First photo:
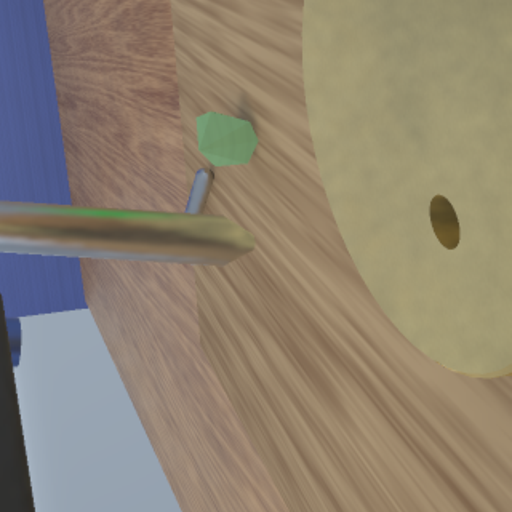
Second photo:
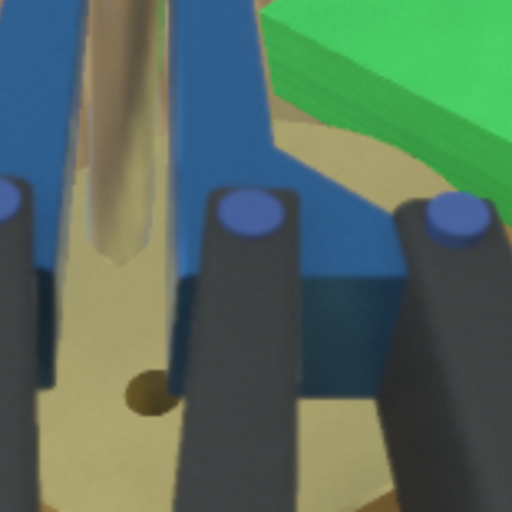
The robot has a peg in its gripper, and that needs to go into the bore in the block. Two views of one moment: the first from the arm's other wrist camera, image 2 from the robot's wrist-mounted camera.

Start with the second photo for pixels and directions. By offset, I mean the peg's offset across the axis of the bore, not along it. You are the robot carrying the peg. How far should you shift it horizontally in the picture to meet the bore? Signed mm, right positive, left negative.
-1 mm

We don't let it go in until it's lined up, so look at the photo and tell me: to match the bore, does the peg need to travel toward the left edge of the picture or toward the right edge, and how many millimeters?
Toward the left edge, 1 mm

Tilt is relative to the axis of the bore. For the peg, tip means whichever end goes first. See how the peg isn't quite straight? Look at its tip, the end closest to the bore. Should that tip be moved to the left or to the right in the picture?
Right

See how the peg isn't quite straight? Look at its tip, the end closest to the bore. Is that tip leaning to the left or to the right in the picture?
Left
